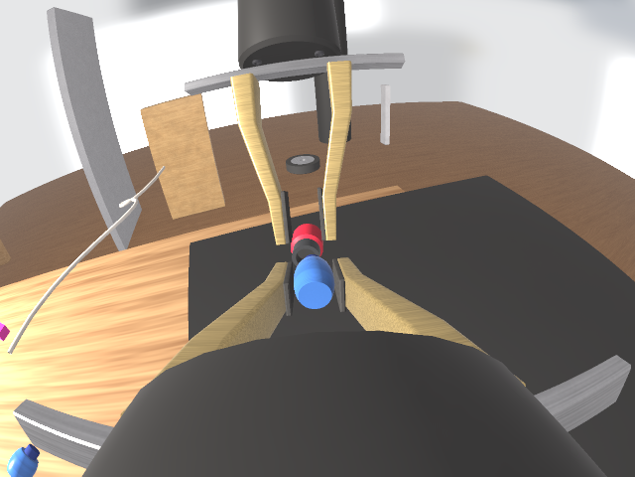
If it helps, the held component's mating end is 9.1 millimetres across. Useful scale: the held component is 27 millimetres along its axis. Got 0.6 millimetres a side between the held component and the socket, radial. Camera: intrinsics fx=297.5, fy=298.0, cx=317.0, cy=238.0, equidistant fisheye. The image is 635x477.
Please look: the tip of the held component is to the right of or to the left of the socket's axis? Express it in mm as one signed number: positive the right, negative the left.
3
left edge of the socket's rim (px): (295, 256)
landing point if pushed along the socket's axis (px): (312, 255)
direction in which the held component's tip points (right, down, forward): [-0.05, -0.43, 0.90]

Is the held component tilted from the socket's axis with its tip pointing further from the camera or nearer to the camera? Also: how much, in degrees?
further, 2°
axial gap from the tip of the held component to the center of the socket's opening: 6 mm
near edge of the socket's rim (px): (306, 248)
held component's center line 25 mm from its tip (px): (314, 292)
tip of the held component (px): (312, 262)
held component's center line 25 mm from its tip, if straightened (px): (310, 294)
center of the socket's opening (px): (305, 257)
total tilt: 5°
